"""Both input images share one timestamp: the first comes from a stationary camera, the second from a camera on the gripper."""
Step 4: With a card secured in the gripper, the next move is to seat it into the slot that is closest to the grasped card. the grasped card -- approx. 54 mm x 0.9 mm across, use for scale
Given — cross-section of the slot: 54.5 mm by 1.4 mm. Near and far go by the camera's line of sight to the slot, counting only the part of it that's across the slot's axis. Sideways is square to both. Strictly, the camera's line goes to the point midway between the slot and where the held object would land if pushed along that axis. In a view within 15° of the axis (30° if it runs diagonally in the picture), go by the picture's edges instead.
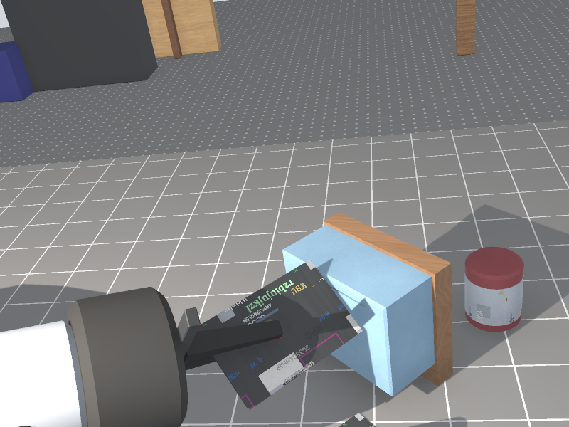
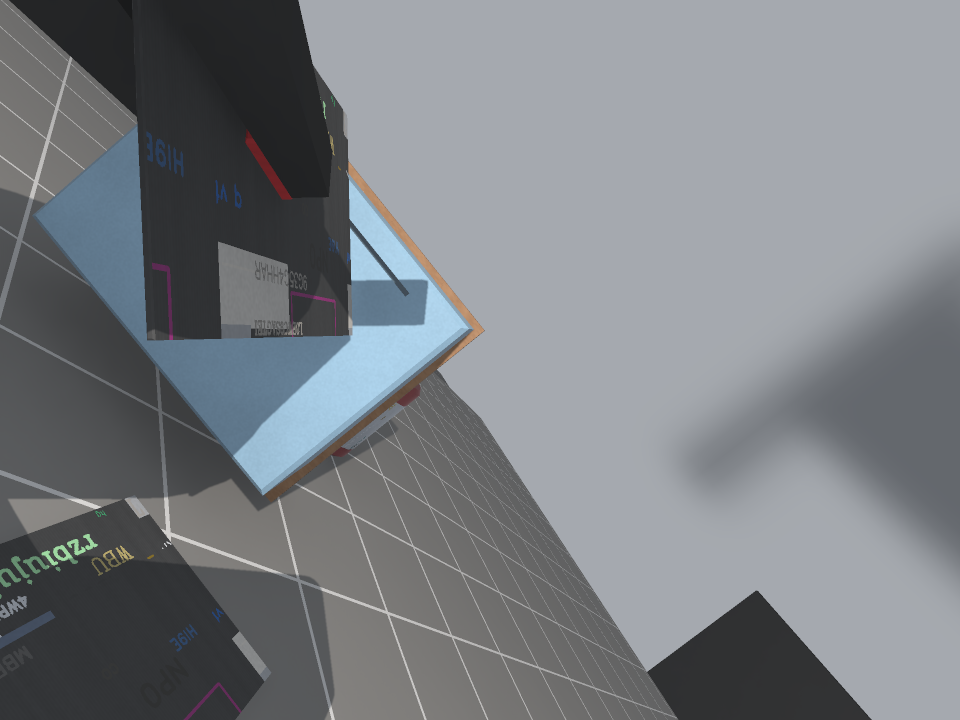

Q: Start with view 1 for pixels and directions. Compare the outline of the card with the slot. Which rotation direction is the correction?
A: Counterclockwise
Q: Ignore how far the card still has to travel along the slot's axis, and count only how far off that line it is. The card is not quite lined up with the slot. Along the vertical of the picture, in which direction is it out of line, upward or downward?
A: Downward
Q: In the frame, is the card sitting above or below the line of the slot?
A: Below
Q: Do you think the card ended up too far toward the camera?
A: Yes
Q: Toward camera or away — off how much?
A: 3 mm toward the camera.
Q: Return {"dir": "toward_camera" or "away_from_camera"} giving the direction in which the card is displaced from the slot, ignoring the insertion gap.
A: {"dir": "toward_camera"}
